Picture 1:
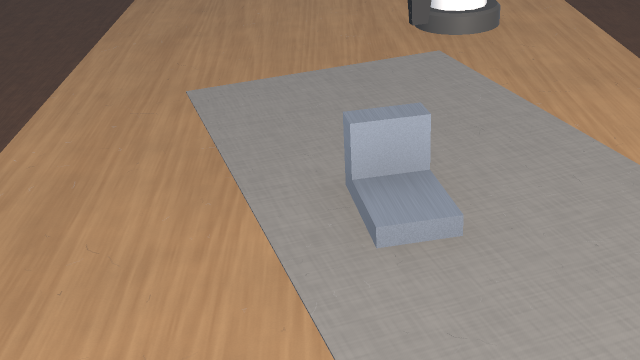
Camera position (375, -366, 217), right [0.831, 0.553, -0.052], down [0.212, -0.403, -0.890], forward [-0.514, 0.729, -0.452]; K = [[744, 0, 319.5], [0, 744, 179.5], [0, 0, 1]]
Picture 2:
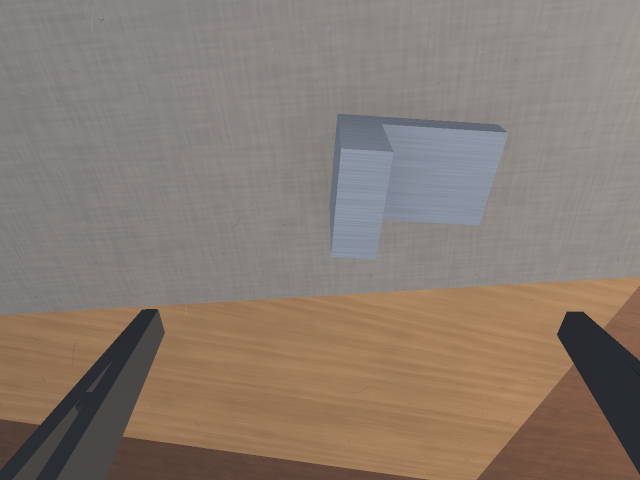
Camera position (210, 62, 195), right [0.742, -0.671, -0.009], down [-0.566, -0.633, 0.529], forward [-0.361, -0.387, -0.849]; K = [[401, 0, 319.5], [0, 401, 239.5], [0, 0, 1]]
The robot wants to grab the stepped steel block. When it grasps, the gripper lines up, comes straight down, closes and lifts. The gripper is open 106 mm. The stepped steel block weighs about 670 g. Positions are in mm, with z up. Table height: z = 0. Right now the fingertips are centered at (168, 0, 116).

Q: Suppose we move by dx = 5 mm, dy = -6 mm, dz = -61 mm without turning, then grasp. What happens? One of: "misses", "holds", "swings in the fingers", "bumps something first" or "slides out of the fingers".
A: misses

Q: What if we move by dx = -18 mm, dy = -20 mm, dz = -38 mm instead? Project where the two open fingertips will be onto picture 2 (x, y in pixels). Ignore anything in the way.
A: (211, 303) and (489, 305)

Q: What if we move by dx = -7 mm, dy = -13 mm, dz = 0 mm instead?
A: (186, 358) and (559, 361)
